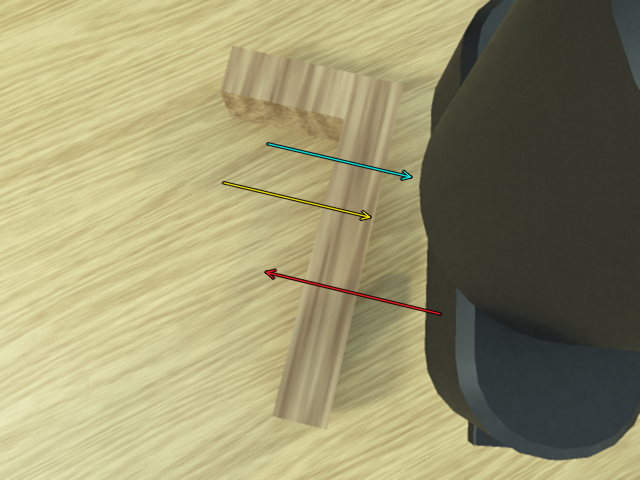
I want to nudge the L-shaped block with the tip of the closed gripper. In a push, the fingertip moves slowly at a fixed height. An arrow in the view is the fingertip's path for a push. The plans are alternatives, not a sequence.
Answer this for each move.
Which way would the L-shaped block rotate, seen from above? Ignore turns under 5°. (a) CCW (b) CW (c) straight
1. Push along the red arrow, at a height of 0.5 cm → b
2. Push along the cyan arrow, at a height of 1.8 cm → b
